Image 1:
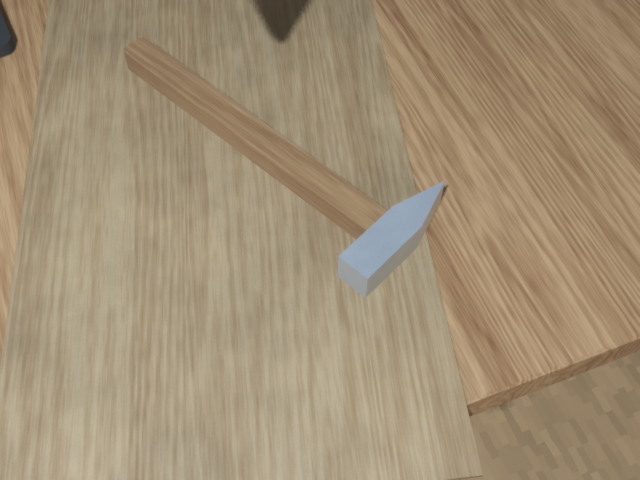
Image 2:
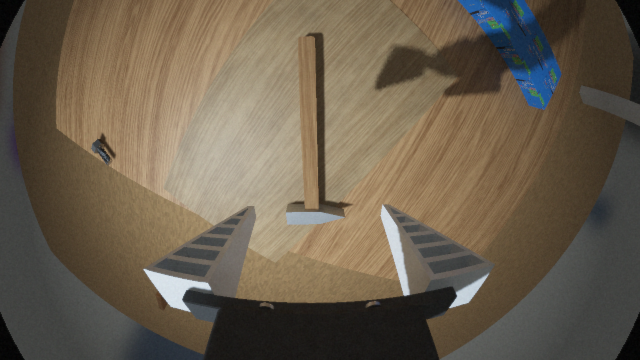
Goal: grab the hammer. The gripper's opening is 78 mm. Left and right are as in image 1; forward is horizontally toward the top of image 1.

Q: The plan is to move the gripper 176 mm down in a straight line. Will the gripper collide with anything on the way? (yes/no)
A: yes
